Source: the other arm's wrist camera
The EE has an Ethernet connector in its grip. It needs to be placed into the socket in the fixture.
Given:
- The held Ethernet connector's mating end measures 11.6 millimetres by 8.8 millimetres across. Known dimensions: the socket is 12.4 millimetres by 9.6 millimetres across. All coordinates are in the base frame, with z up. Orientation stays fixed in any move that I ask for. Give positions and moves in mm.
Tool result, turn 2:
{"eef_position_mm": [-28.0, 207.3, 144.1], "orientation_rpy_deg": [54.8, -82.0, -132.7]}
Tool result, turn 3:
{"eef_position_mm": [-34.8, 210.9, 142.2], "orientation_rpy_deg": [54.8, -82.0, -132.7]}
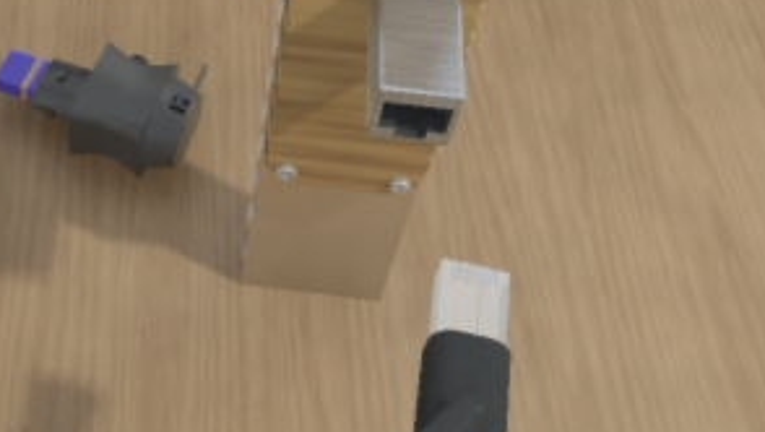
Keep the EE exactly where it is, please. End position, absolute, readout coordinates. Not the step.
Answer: [-34.8, 210.9, 142.2]
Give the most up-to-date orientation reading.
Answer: [54.8, -82.0, -132.7]
